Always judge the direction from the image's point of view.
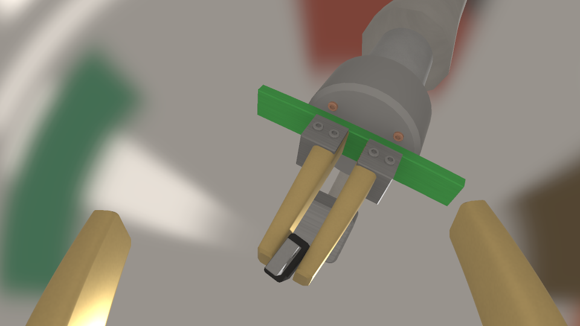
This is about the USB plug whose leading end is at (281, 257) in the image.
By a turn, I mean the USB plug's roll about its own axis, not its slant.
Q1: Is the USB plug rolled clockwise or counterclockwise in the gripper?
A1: clockwise
